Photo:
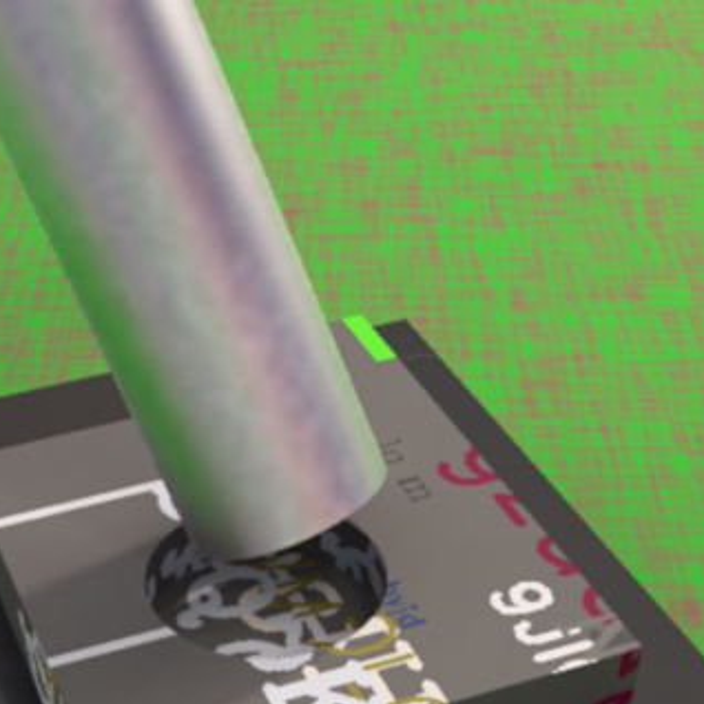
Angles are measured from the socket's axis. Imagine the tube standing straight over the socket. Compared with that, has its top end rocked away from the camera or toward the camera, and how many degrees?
Away from the camera, 17 degrees.

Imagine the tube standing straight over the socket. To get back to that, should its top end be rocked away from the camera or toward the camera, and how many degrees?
Toward the camera, 17 degrees.

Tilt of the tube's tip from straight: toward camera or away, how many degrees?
Toward, 17°

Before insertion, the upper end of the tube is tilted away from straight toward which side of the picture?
Left

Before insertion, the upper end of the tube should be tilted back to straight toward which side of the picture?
Right

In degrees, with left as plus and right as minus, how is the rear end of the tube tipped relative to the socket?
+22°

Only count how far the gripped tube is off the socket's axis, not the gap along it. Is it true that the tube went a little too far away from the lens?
Yes

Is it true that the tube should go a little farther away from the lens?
No

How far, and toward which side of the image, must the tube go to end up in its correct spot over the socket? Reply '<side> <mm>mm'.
left 3.6mm
